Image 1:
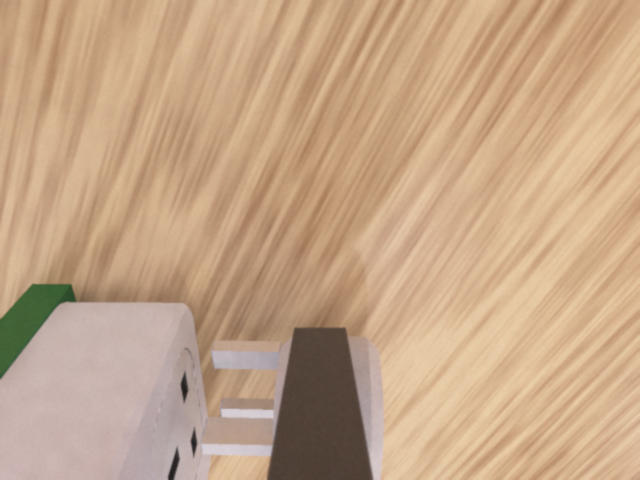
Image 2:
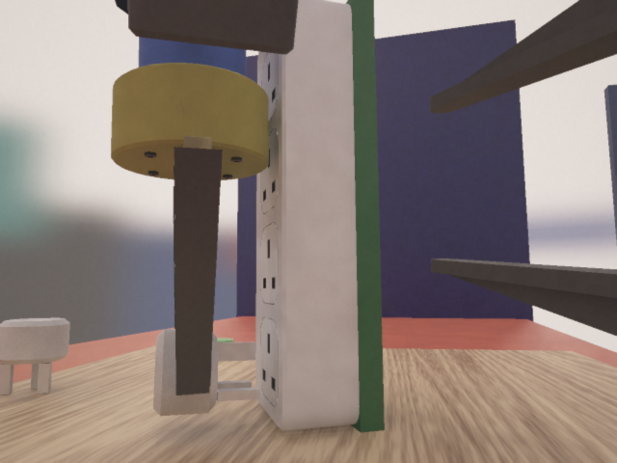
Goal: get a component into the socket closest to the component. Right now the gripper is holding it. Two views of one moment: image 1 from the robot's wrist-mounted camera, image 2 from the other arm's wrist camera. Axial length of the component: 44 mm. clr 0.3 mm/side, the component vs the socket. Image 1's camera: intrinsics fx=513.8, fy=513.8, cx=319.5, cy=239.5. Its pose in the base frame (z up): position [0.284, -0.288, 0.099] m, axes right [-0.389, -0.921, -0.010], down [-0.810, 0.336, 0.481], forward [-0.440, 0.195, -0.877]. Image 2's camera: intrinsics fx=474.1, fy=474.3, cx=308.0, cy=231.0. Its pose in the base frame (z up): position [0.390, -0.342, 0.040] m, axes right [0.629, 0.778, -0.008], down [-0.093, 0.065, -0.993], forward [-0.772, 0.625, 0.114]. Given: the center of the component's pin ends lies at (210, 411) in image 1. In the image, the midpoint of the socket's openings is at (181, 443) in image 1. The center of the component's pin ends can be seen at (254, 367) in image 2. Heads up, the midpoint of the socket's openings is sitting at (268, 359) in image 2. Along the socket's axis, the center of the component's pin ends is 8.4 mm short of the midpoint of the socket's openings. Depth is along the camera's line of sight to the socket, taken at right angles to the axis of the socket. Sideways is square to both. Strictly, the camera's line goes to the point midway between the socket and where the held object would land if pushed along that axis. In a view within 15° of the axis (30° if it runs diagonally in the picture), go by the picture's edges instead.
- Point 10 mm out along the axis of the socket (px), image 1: (218, 443)
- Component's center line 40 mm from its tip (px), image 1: (363, 414)
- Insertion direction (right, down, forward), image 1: [-1.00, 0.00, 0.01]
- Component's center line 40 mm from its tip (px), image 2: (164, 370)
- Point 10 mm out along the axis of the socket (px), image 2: (248, 360)
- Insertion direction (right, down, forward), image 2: [0.96, 0.02, 0.28]
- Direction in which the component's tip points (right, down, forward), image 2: [0.96, 0.04, 0.28]
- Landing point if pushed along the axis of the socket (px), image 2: (272, 366)
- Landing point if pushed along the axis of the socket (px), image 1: (178, 410)

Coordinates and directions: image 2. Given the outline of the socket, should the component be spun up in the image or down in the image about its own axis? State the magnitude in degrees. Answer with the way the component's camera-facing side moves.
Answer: Down, 2°

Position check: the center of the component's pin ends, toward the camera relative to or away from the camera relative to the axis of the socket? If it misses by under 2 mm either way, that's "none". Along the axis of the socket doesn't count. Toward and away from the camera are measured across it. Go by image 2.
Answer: Toward

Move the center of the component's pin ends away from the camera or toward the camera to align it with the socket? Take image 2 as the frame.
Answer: Away

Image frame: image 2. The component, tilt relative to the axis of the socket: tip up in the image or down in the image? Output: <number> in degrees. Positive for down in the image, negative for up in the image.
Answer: 1
